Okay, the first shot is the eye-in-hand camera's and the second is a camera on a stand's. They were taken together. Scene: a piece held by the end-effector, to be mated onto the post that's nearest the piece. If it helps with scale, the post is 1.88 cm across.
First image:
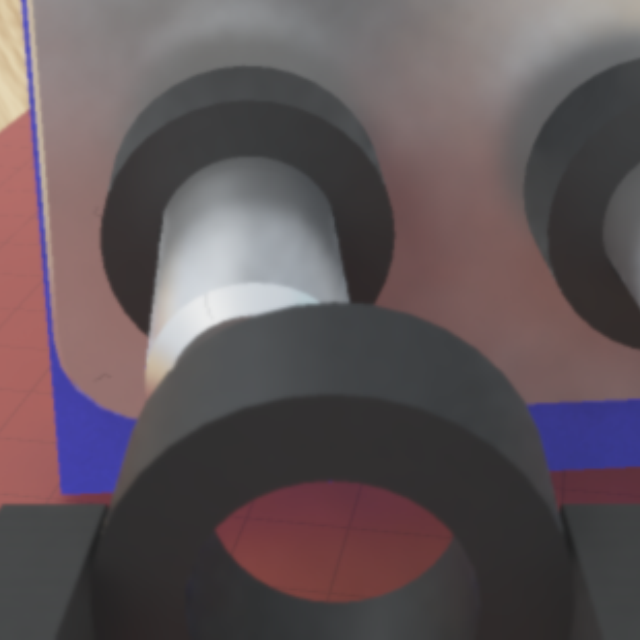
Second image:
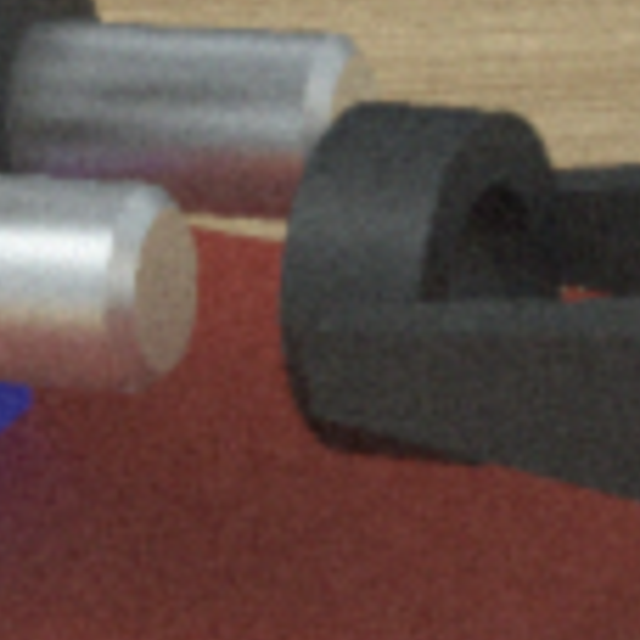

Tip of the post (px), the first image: (254, 392)
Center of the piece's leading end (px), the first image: (335, 493)
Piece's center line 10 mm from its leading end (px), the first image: (333, 575)
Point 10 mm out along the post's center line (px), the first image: (256, 455)
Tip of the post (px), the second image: (166, 290)
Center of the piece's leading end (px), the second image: (356, 277)
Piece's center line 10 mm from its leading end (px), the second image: (457, 287)
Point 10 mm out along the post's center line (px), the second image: (269, 297)
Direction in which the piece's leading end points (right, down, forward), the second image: [-0.90, -0.14, 0.41]
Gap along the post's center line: 16 mm
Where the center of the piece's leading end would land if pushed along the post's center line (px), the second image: (190, 266)
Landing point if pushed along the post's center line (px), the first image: (322, 387)
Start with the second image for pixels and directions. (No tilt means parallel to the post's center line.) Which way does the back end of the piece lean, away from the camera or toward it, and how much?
Toward the camera, 5 degrees.
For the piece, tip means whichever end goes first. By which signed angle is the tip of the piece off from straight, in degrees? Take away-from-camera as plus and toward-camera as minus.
+5°
